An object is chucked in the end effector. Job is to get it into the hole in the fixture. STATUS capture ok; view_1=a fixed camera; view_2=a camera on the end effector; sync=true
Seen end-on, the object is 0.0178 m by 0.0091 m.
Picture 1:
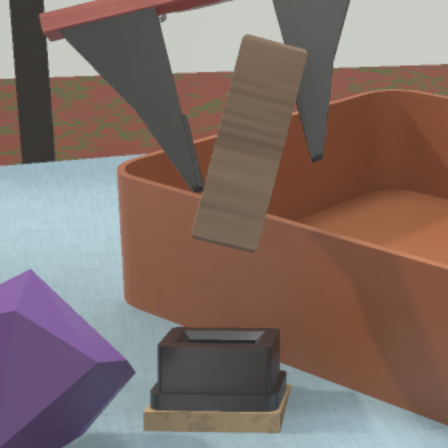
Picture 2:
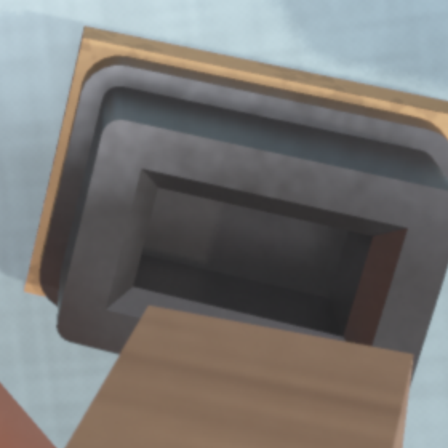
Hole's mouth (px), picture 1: (220, 336)
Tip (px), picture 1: (223, 244)
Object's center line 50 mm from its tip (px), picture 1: (269, 65)
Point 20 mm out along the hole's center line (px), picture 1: (219, 264)
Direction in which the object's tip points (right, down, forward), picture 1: [-0.25, 0.97, -0.03]
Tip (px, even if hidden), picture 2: (273, 380)
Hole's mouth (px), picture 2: (252, 270)
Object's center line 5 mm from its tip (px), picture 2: (260, 412)
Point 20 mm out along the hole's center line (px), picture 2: (277, 363)
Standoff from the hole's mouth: 25.6 mm
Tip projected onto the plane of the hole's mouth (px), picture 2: (242, 257)
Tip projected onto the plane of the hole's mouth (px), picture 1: (223, 337)
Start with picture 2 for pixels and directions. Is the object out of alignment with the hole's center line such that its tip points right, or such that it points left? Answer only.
Right
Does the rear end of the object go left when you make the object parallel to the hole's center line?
No
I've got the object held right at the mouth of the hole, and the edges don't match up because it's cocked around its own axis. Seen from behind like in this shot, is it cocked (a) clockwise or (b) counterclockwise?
b
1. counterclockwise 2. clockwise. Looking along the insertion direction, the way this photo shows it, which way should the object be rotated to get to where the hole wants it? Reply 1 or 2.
2
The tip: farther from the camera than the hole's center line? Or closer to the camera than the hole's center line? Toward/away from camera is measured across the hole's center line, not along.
Closer
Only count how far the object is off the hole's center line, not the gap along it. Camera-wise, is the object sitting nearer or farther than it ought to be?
nearer
